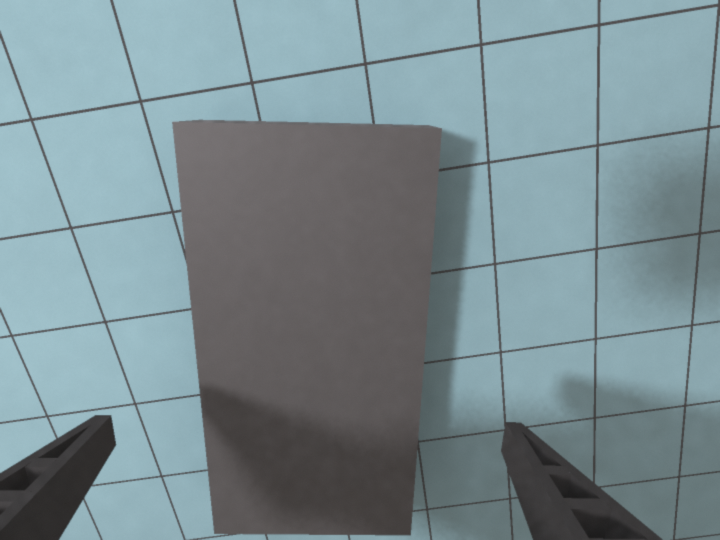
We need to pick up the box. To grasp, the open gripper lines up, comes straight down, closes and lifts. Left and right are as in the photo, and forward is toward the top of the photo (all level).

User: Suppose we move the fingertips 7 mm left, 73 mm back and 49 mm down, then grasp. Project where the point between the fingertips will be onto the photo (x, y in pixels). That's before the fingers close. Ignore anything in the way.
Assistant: [308, 501]

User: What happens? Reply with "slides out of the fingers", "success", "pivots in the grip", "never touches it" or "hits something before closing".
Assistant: success

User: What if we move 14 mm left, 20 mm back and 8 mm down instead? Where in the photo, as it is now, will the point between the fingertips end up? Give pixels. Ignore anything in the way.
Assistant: [267, 470]

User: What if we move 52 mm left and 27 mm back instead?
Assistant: [136, 511]

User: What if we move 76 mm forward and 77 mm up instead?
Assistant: [173, 241]

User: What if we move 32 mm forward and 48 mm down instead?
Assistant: [319, 267]
